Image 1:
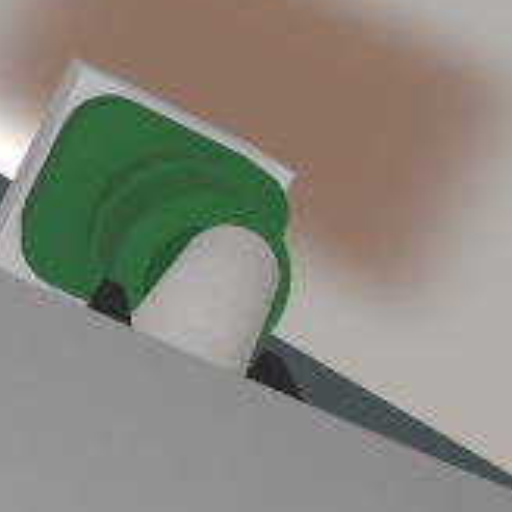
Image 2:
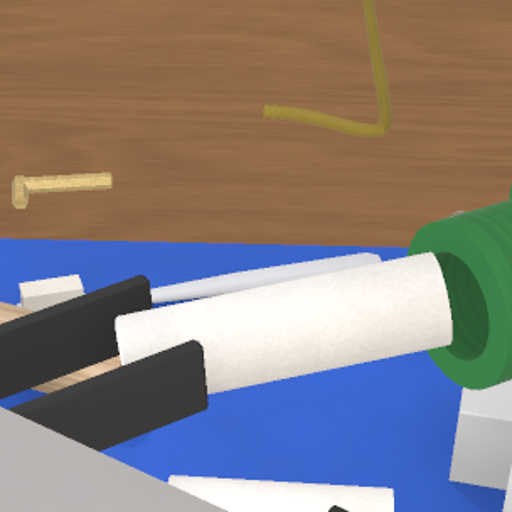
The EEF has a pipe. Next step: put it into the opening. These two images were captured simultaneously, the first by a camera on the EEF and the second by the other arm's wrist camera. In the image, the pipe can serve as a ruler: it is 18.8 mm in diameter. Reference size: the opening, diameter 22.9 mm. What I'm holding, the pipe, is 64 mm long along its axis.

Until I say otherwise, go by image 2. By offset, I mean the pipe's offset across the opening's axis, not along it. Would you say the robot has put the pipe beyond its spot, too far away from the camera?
No
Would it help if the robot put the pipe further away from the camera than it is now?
Yes
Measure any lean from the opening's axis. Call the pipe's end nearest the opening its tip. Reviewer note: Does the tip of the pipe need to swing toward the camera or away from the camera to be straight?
The tip needs to swing 20.8° away from the camera.
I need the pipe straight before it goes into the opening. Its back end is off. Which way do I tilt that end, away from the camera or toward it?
Toward the camera.
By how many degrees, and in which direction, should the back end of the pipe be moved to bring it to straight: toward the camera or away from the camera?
20.8°, toward the camera
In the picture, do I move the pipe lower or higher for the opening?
Move it lower in the picture.
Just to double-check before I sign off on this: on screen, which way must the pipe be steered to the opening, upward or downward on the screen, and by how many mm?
Downward, 2.4 mm
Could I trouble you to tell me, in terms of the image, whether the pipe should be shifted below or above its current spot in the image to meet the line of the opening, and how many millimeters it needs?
Below, 2.4 mm
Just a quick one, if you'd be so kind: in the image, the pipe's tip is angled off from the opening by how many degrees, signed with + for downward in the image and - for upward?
+6.0°
